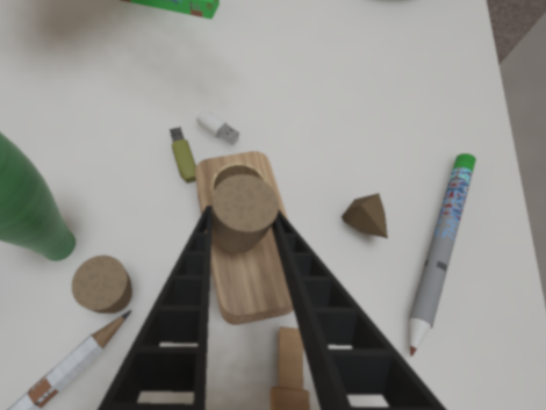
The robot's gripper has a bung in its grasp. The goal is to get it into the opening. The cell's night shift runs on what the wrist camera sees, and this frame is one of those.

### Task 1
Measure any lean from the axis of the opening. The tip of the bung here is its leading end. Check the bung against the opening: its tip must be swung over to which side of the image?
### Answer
Right
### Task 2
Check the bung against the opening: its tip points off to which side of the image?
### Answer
Left
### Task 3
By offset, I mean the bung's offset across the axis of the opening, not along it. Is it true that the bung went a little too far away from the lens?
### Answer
No
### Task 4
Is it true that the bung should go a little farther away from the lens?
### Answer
Yes
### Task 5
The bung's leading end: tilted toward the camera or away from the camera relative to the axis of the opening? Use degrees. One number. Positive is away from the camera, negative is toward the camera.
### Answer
-5
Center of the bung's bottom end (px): (237, 233)
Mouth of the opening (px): (239, 186)
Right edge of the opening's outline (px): (265, 189)
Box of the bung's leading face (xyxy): [215, 214, 258, 253]
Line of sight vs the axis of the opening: 30°
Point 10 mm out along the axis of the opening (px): (240, 176)
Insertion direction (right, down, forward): [0.01, 0.47, 0.88]
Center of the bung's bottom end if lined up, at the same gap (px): (239, 183)
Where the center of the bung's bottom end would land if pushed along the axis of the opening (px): (237, 235)
